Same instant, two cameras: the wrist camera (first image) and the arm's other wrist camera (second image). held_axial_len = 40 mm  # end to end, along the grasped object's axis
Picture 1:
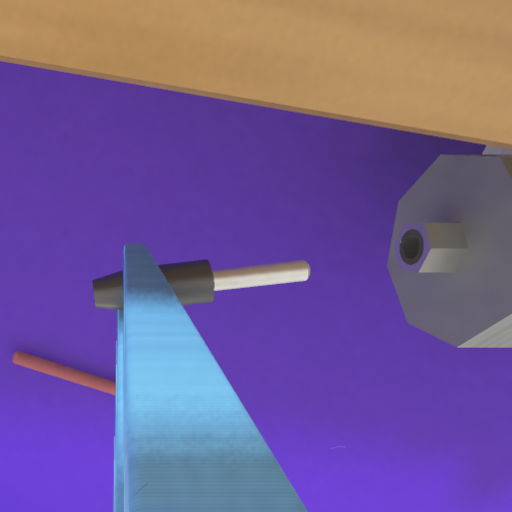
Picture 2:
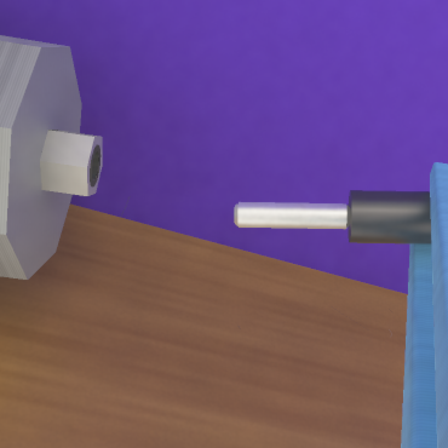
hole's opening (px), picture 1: [411, 247]
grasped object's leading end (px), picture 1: [307, 269]
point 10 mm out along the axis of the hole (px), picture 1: [360, 247]
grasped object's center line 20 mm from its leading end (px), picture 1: [197, 282]
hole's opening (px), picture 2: [95, 165]
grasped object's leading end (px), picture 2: [234, 214]
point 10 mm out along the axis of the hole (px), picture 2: [157, 175]
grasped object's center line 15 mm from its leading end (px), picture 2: [330, 216]
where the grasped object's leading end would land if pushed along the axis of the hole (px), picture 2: [82, 192]
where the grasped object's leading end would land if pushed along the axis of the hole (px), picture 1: [433, 269]
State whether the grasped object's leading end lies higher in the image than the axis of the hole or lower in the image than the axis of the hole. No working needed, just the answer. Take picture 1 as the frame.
lower
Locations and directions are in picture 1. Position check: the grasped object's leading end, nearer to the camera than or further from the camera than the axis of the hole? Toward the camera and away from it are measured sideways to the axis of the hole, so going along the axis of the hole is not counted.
nearer
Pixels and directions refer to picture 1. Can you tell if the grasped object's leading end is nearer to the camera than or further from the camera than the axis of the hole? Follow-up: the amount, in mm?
6.3 mm nearer
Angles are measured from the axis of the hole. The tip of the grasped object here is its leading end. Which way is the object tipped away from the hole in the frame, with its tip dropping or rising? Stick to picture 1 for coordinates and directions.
rising
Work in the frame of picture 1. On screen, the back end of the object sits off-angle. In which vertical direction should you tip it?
Up
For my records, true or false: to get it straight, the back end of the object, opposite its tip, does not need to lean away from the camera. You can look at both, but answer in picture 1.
True
